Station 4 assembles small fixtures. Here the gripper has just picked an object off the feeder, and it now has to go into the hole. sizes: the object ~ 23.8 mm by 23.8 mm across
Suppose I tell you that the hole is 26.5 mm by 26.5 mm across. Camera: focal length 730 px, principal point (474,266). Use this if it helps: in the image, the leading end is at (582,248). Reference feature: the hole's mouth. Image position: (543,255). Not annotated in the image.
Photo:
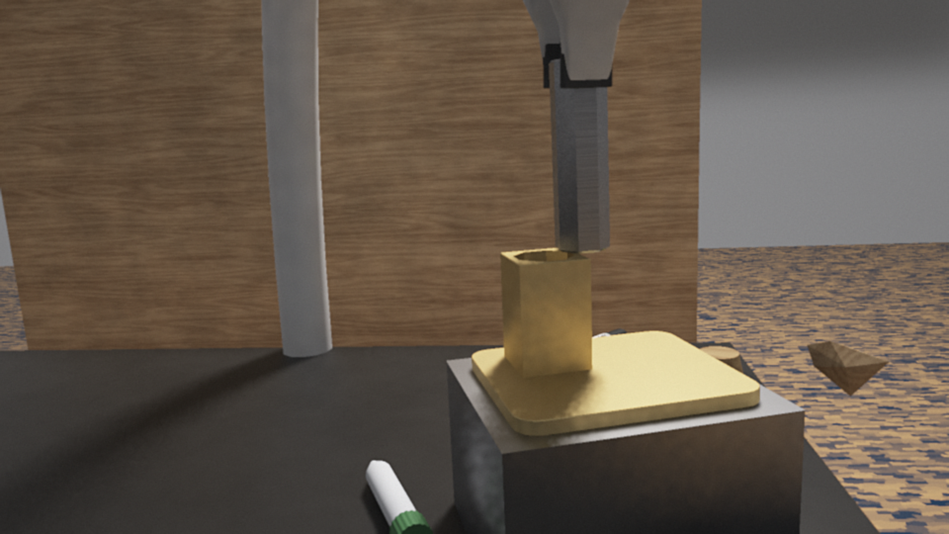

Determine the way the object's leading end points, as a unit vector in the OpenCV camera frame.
[0.06, 0.97, 0.22]
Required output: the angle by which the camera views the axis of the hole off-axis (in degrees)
79°
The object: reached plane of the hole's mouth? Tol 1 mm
yes
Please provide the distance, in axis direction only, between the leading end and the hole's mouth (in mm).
0.5 mm
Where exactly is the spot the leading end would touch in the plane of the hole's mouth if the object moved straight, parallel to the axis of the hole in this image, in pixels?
(582,249)
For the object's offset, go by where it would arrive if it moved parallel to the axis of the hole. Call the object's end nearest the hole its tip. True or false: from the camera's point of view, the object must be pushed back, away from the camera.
False
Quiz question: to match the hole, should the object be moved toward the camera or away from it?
Toward it
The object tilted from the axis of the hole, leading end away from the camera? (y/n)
yes
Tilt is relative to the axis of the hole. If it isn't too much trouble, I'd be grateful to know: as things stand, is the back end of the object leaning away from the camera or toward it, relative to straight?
Toward
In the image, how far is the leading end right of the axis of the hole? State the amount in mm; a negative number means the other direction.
17.8
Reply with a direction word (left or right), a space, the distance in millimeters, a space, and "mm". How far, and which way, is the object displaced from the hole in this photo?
right 17.8 mm
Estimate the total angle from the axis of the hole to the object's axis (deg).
2°
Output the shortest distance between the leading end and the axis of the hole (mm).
22.3 mm
